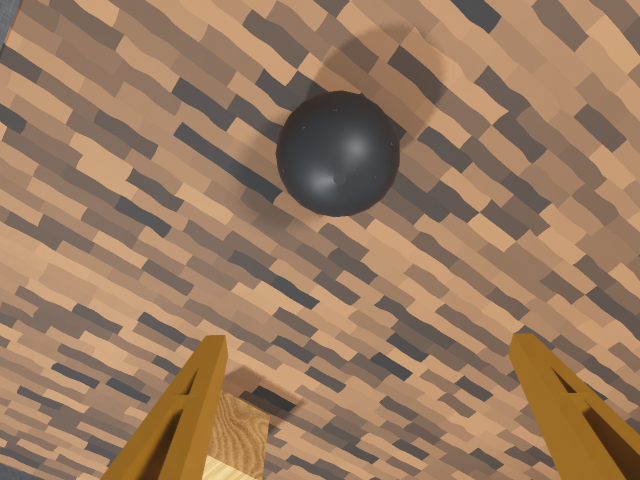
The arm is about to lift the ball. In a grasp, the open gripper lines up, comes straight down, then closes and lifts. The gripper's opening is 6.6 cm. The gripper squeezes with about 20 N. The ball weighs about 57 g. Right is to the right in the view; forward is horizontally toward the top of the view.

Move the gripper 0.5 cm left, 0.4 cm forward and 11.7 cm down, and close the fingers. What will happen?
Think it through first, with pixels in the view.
Open fingertips: [261, 158] and [409, 156]
Their height above the table: 3.5 cm
Way in: clear.
The fingers overlap it by 2.2 cm from their tips.
Width at the pads: 5.4 cm
Once gripped, the pads press on it about 10° from head-on.
Weight: about 57 g
Center of mass: [337, 155], 0.1 cm horizontally from the middle of where it's gripped
The pads can hold that.
Answer: It's held firmly, and lifts cleanly.

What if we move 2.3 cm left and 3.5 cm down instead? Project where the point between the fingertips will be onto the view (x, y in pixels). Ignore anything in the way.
[282, 264]

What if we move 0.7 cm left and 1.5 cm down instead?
[335, 305]

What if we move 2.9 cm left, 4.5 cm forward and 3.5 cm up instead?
[166, 260]

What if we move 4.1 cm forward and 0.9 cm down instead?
[374, 163]
